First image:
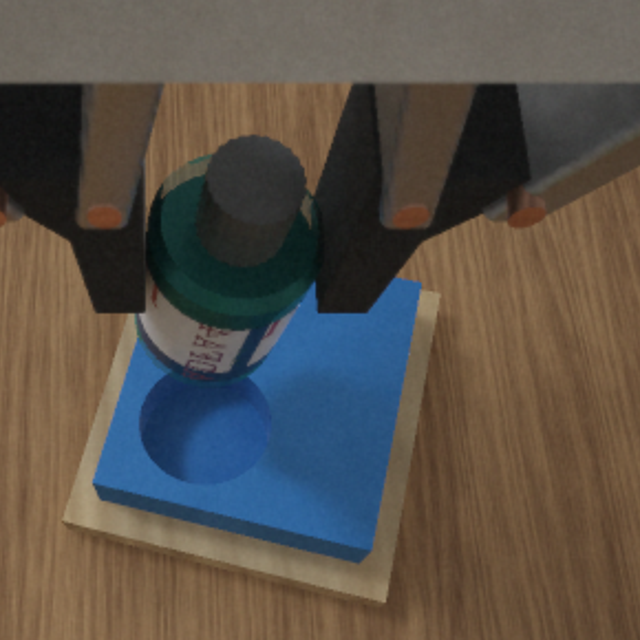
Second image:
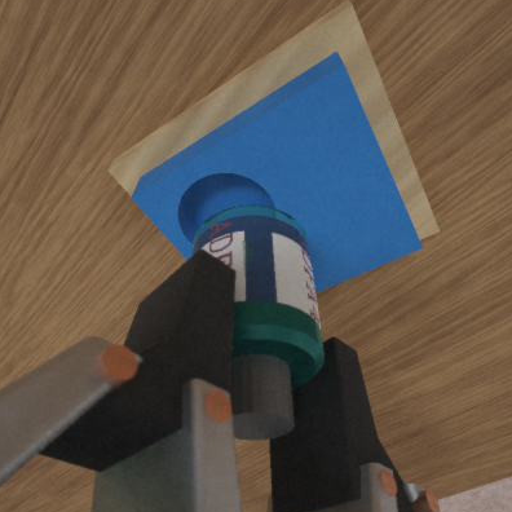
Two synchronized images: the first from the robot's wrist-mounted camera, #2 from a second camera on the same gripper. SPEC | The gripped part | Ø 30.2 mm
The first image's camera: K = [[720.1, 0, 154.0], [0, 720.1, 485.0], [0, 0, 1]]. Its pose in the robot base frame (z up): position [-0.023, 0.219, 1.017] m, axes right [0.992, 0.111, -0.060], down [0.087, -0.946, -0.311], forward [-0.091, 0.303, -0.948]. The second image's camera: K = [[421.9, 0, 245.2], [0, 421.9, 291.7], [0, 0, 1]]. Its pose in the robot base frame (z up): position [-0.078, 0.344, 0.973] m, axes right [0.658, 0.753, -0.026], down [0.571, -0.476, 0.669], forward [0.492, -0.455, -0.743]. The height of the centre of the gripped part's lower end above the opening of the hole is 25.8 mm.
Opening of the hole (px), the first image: x=204, y=422
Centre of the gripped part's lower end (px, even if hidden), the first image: x=204, y=324
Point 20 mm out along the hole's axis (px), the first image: x=205, y=385
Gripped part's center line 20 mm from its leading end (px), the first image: x=221, y=278
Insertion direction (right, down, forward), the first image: [0.06, 0.31, 0.95]
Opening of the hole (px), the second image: x=227, y=218
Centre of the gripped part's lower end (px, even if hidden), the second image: x=250, y=243
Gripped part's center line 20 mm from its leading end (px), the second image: x=252, y=304
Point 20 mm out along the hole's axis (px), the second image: x=223, y=256
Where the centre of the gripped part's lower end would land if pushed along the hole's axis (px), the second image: x=251, y=195
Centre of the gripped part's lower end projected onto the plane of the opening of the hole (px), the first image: x=203, y=378

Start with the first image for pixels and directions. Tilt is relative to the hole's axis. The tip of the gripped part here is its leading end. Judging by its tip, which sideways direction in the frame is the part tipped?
Left

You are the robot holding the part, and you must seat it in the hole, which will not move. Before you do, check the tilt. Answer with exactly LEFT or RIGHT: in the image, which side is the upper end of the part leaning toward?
RIGHT

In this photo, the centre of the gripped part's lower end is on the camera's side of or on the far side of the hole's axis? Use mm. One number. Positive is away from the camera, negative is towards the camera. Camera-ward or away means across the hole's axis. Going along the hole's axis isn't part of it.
12

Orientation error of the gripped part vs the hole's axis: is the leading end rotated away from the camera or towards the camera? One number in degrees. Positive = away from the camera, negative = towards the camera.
6

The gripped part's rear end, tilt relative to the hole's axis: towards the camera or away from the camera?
Towards
